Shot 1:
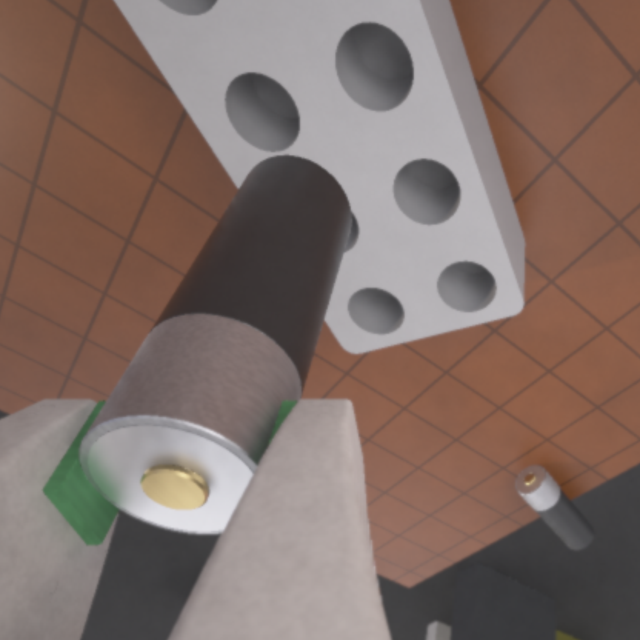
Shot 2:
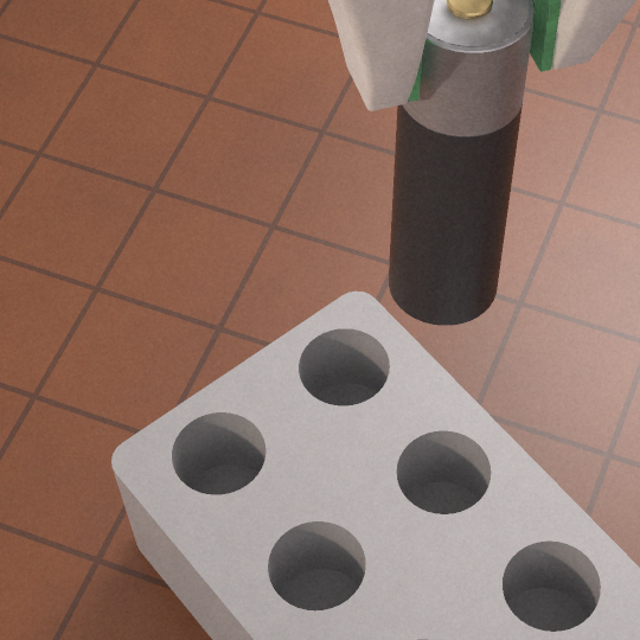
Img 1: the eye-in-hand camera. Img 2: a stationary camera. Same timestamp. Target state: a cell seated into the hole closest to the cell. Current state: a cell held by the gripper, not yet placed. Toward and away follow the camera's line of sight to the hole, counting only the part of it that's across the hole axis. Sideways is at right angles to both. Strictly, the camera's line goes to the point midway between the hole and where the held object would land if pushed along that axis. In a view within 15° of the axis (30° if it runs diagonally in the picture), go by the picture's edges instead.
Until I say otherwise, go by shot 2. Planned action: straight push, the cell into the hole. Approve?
No. Tilt the cell's back end 2° left and 4° to the near side, pivoting on its leading end. Move the cell 2 mm right and 1 mm to the far side. Then push it straight in.
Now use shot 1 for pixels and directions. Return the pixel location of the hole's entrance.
[374, 69]
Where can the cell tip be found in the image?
[298, 210]
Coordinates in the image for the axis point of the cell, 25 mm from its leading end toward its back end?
[268, 277]
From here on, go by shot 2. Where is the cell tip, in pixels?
[442, 283]
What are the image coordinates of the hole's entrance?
[443, 471]
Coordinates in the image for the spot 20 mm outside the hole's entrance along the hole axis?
[445, 429]
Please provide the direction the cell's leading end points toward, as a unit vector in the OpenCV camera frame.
[-0.05, 0.59, 0.81]
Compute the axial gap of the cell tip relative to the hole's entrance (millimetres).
78 mm
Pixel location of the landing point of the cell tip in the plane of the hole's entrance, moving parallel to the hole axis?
[437, 474]
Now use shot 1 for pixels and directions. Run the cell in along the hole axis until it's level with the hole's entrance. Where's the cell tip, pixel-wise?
[368, 69]
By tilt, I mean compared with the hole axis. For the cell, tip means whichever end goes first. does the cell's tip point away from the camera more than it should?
yes
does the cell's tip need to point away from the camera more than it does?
no
